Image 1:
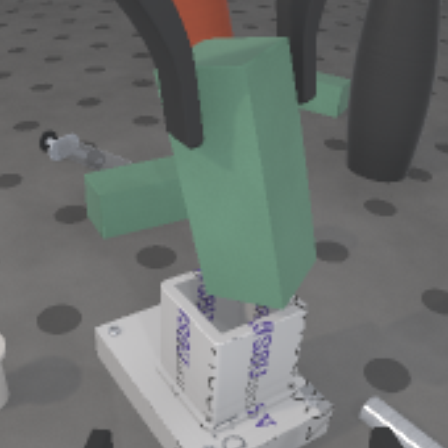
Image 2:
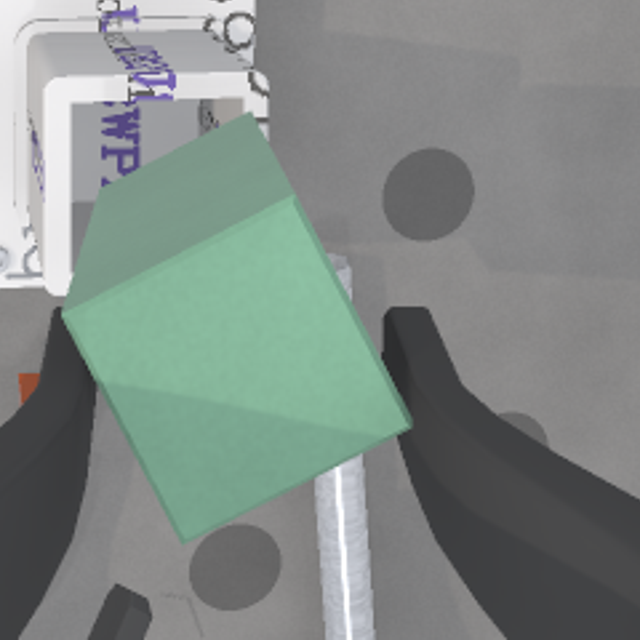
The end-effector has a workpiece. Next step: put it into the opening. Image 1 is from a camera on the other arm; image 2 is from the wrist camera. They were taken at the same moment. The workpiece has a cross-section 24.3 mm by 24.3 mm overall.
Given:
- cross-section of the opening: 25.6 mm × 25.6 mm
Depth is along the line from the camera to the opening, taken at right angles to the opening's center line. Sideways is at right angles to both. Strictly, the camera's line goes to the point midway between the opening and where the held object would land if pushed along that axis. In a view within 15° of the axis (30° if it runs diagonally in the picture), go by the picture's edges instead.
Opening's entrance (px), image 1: (233, 294)
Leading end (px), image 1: (263, 278)
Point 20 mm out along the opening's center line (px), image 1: (237, 238)
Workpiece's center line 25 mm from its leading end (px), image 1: (250, 204)
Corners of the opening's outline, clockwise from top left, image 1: (174, 285), (243, 260), (293, 304), (221, 334)
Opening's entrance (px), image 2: (157, 185)
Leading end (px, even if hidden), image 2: (214, 223)
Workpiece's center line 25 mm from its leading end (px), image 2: (220, 263)
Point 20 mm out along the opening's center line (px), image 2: (183, 231)
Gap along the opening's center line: 6 mm
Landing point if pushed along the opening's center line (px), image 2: (205, 210)
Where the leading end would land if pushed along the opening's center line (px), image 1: (261, 294)
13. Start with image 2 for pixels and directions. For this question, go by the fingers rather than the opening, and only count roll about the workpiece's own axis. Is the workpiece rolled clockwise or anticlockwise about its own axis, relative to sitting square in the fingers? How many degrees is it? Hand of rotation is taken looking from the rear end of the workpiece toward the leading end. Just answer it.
27.5° anticlockwise
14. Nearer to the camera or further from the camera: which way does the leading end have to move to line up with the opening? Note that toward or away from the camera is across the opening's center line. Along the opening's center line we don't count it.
Nearer
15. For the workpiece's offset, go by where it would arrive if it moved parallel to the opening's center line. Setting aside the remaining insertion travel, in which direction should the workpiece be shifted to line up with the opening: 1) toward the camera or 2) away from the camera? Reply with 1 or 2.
1
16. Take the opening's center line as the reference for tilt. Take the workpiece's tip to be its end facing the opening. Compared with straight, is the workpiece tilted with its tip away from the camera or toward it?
It's tilted with its tip away from the camera.
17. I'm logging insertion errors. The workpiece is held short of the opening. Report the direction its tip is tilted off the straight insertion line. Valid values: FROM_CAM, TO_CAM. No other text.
FROM_CAM
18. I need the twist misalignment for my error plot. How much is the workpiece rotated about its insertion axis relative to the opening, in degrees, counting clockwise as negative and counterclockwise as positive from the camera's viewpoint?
27.5°
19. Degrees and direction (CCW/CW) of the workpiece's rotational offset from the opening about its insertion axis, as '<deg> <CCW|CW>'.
27.5 CCW
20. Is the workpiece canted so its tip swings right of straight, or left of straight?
Right
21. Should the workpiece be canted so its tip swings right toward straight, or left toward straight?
Left
